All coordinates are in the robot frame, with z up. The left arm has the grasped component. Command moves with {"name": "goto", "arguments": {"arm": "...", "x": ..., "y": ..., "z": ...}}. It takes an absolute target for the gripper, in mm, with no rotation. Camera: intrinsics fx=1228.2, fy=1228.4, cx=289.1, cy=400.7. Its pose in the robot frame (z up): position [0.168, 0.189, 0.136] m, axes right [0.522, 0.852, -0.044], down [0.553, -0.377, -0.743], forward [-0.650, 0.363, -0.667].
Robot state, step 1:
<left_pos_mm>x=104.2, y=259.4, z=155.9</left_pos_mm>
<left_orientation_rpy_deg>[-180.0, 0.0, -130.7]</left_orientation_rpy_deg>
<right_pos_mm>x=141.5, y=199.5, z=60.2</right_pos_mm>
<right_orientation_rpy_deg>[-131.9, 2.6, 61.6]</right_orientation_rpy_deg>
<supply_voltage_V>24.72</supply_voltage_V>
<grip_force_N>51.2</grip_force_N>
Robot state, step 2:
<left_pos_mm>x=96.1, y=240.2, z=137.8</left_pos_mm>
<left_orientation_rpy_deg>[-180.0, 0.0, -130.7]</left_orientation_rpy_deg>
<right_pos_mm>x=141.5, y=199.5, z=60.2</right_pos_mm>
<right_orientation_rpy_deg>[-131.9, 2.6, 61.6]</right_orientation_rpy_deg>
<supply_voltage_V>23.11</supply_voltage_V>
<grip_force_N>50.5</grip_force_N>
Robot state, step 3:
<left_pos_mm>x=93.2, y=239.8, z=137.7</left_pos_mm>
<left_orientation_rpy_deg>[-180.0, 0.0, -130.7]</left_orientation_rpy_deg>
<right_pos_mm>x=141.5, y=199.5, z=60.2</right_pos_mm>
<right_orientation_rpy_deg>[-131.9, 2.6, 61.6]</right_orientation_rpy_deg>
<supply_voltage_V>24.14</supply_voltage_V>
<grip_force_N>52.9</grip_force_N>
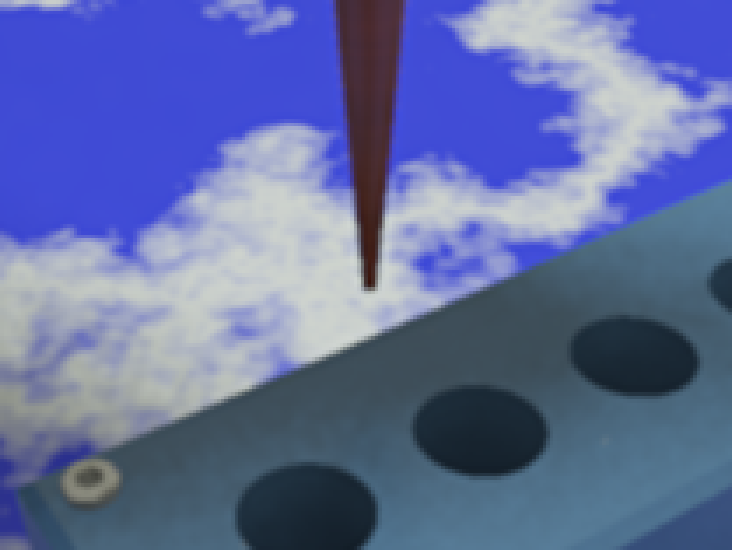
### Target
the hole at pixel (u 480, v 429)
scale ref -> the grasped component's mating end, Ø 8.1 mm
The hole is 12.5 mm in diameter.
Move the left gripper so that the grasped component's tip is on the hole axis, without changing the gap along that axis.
{"name": "goto", "arguments": {"arm": "left", "x": 106.8, "y": 242.8, "z": 137.7}}
